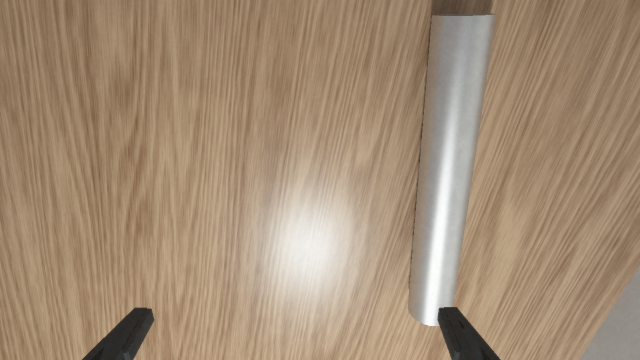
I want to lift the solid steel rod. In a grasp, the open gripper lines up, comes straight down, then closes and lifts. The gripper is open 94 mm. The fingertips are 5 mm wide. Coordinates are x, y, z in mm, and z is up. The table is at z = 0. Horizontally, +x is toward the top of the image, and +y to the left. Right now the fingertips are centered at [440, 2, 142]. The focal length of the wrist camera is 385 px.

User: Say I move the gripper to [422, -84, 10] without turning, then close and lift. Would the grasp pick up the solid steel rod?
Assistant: Yes.

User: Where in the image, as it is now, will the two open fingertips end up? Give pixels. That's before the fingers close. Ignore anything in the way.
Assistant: [368, 187] and [511, 186]

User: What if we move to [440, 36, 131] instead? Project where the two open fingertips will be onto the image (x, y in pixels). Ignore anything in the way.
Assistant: [72, 289] and [334, 289]

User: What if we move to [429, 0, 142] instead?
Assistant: [164, 336] and [439, 336]

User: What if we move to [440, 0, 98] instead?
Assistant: [198, 239] and [414, 238]

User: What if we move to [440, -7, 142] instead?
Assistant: [179, 313] and [464, 313]

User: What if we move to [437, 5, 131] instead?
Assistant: [161, 295] and [421, 294]

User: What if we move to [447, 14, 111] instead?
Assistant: [151, 242] and [387, 241]

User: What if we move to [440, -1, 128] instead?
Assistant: [177, 285] and [436, 284]
